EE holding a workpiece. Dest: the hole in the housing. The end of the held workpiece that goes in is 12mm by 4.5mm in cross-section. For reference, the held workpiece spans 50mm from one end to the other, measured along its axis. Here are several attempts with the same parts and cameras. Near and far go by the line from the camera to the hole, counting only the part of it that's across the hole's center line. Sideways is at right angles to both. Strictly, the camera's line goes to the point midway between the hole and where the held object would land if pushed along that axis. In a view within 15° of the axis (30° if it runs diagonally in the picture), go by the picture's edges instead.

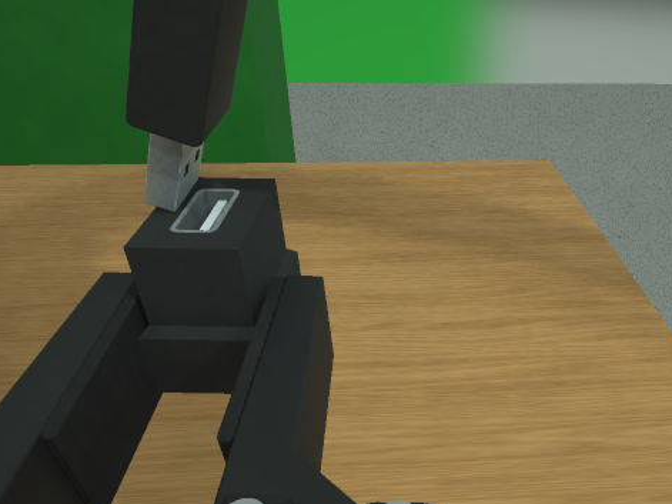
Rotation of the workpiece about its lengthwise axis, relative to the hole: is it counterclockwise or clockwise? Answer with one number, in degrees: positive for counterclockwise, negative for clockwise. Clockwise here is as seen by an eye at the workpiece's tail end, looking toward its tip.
1
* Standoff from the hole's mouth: 0.8 mm

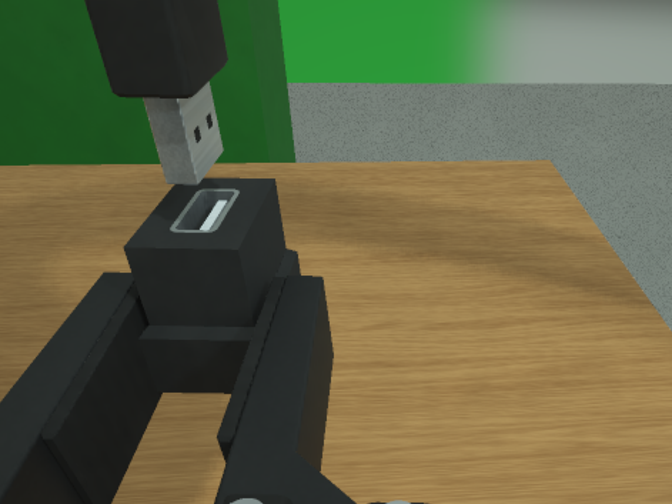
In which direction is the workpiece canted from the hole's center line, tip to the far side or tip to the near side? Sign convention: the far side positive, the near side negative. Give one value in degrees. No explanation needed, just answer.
0
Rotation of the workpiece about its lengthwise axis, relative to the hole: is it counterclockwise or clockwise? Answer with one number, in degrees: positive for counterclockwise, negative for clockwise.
0
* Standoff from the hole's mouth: 6.6 mm

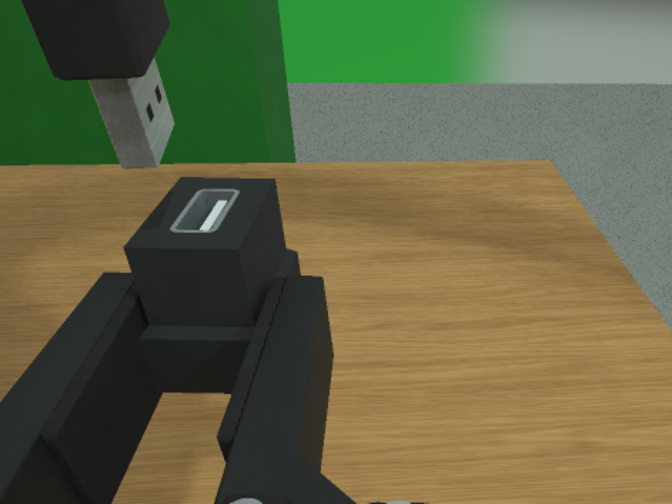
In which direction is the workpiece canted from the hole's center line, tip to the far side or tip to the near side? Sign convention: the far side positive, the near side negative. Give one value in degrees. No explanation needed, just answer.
6
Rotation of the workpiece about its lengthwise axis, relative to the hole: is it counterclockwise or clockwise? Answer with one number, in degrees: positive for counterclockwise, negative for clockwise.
8
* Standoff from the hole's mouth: 11.2 mm

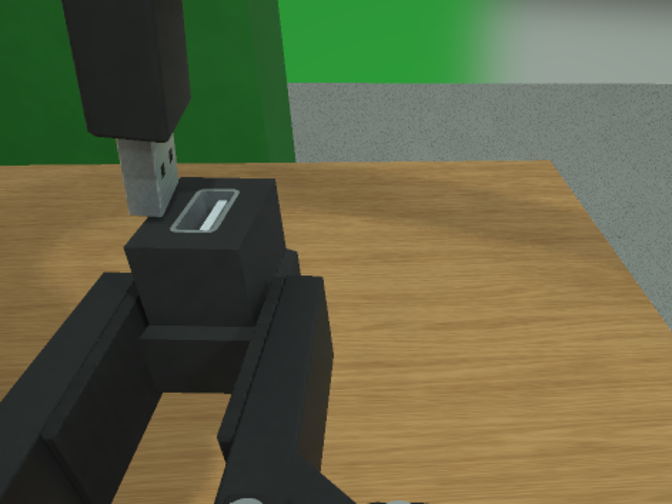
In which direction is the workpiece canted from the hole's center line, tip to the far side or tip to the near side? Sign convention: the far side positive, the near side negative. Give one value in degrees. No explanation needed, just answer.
3
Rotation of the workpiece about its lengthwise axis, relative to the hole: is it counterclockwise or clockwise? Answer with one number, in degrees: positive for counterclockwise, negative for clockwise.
8
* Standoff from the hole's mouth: 1.2 mm

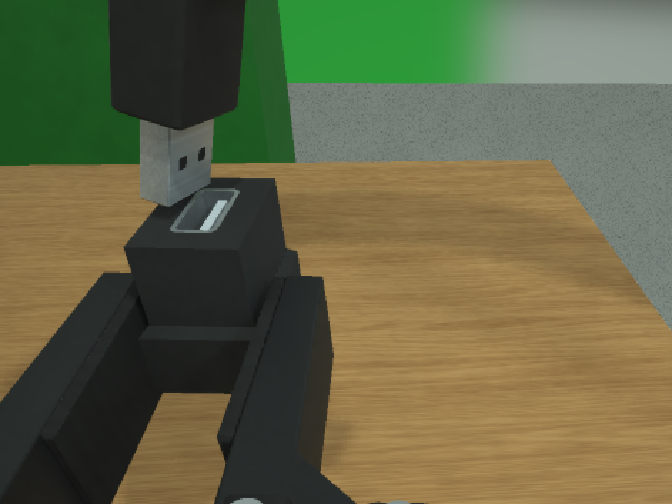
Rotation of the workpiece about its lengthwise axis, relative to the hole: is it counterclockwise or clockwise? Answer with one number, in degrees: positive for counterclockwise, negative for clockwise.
-11
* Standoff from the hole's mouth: 2.0 mm

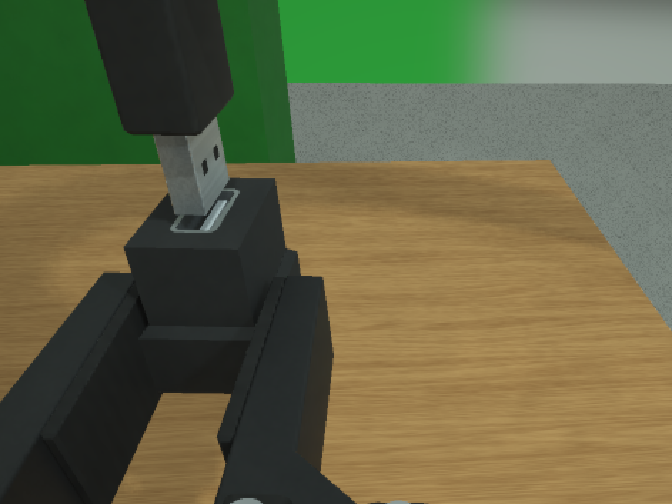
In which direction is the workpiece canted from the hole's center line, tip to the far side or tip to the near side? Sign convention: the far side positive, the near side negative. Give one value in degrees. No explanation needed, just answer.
0
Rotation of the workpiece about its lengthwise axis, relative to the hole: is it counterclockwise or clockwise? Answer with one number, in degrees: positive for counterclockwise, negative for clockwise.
0
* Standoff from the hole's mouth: 2.0 mm

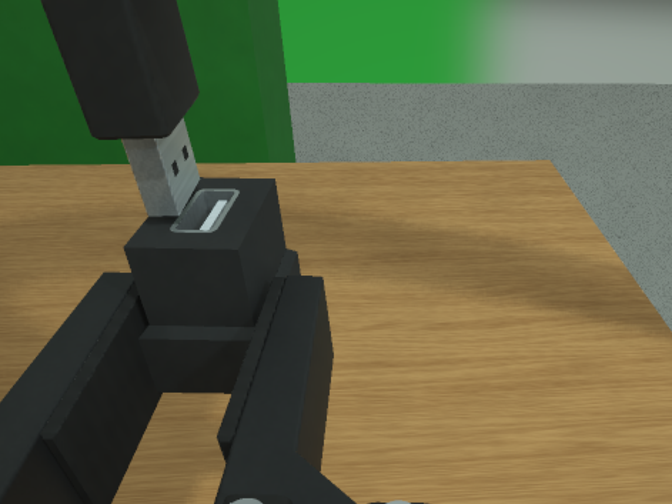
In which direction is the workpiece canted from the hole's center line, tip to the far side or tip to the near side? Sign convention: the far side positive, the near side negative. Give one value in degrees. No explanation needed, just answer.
1
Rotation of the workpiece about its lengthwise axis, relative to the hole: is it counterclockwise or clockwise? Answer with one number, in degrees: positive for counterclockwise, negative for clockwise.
3
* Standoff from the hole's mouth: 1.5 mm

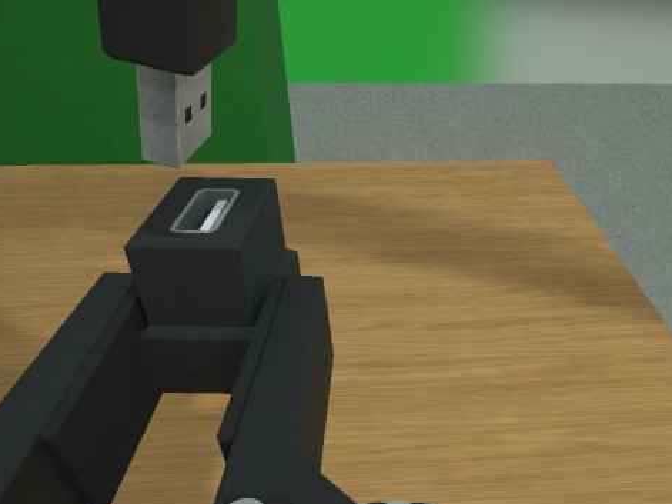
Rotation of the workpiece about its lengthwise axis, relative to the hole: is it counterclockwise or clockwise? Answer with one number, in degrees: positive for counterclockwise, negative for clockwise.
-1
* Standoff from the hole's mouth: 11.9 mm
